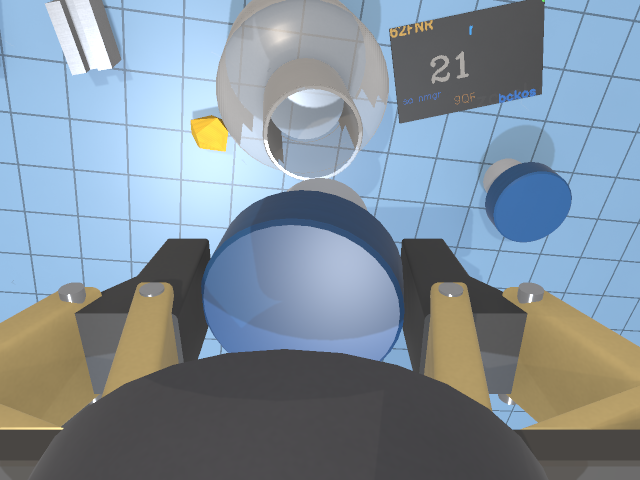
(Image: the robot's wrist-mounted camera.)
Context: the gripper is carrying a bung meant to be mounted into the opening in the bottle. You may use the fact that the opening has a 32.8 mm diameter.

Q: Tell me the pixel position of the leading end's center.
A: (322, 221)
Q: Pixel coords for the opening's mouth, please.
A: (313, 135)
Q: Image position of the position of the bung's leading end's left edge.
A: (277, 227)
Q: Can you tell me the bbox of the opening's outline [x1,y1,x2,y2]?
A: [267, 89, 358, 177]
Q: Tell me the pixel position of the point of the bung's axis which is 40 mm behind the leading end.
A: (302, 302)
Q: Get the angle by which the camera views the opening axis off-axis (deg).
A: 19°
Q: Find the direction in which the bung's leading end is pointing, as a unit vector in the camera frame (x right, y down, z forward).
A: [0.12, -0.49, 0.86]
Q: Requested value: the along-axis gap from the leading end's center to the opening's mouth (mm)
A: 46.4 mm
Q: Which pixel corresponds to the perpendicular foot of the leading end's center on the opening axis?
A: (325, 189)
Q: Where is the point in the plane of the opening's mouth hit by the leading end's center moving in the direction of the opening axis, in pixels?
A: (310, 162)
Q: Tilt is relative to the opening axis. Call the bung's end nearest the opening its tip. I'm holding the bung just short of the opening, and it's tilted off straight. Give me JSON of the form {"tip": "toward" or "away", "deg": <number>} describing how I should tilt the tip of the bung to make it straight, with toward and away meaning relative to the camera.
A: {"tip": "toward", "deg": 3}
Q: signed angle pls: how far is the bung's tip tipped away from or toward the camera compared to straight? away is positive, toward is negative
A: +3°
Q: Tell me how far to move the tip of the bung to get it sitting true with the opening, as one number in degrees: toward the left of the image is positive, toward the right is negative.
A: 11°
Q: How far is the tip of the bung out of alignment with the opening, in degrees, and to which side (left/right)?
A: 11 degrees, right
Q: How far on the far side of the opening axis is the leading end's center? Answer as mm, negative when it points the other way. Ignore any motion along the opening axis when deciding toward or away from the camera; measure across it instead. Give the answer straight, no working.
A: 9.7
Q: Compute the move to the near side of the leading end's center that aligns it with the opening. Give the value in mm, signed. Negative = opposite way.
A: 9.7
